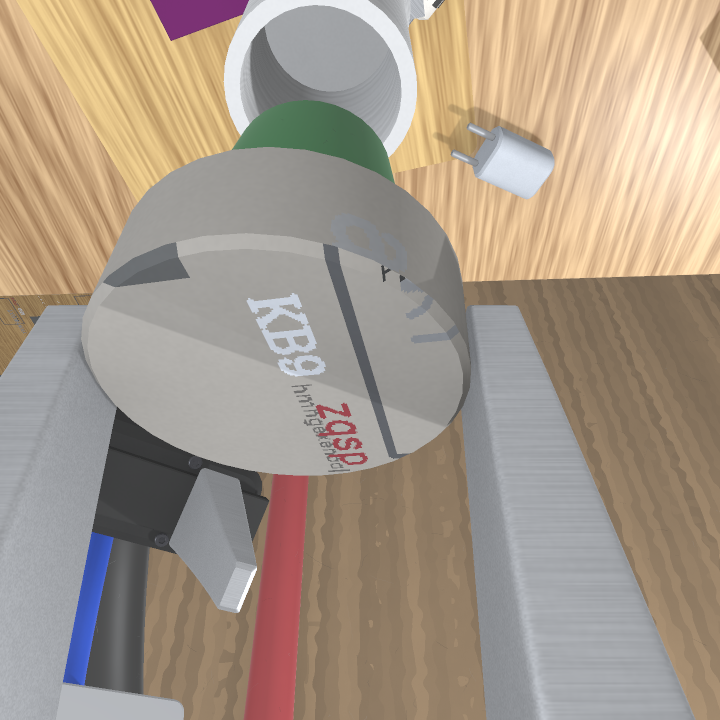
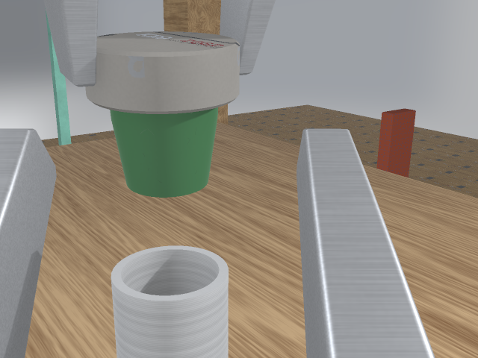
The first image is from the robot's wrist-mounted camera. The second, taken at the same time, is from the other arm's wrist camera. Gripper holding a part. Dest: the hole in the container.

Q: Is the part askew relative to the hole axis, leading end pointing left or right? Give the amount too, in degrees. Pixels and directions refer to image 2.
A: 0°
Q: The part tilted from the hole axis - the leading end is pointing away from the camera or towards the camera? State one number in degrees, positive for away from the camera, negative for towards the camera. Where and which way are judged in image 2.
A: 5
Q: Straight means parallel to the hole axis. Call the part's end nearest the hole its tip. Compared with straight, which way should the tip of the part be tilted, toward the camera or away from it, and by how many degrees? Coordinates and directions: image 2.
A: Toward the camera, 5°
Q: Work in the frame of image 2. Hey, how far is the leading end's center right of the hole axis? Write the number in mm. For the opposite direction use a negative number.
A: 0.1
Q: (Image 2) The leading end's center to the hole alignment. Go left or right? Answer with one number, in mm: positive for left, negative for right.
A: 0.1
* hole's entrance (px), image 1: (321, 96)
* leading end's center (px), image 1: (313, 176)
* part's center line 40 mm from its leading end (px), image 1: (284, 355)
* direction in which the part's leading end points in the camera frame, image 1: [0.04, -0.78, 0.63]
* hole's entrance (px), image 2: (170, 270)
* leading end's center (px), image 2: (167, 180)
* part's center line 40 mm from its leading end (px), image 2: (162, 59)
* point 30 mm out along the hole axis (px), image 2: (167, 189)
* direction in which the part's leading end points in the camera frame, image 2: [-0.01, 0.92, 0.38]
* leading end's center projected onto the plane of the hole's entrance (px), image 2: (170, 270)
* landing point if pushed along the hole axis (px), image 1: (321, 95)
